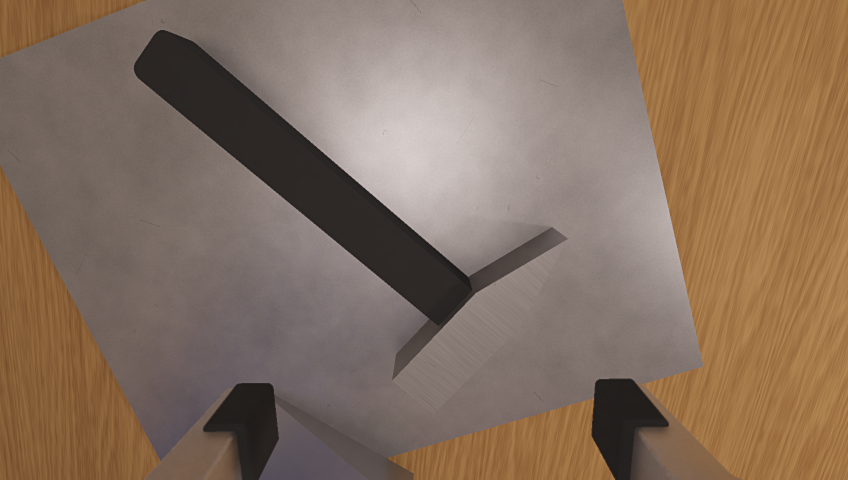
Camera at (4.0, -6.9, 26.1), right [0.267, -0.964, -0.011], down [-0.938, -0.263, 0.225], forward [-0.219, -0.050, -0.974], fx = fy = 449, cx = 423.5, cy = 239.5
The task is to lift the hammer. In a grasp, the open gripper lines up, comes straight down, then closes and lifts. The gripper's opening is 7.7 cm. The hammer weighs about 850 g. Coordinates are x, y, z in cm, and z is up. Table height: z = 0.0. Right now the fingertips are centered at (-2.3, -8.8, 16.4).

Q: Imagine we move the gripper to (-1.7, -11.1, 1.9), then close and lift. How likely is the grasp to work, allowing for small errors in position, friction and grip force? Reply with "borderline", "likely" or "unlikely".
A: unlikely

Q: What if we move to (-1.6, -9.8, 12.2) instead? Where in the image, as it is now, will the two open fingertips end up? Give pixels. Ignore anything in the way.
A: (350, 326) and (582, 323)

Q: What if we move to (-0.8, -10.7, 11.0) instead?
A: (386, 299) and (603, 296)
